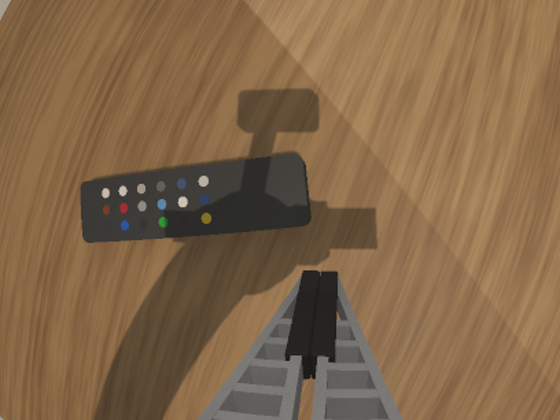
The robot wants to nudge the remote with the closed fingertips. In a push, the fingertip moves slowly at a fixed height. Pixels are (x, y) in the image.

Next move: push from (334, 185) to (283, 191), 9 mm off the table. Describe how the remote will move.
It slides along with almost no turn.
